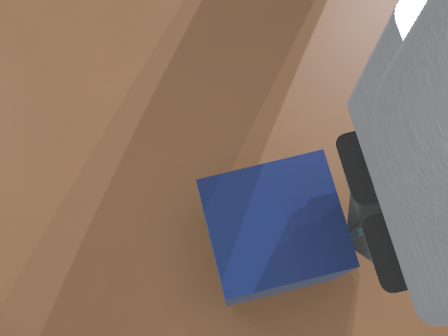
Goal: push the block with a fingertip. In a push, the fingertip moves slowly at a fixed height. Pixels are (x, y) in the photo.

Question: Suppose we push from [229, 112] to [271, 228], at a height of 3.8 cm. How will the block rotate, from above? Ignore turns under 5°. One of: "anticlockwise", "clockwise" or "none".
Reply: none
